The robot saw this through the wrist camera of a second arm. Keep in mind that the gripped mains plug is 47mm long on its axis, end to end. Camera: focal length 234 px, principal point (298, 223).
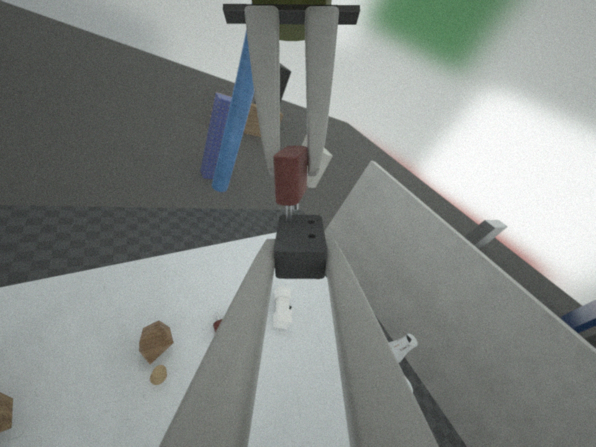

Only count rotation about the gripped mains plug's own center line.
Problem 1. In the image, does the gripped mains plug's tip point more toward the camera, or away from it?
Away
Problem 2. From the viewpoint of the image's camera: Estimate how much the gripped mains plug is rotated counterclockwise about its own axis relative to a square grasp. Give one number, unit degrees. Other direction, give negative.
-15.0
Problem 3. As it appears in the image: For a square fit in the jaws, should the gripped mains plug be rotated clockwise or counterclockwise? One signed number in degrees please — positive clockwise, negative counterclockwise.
-15.0
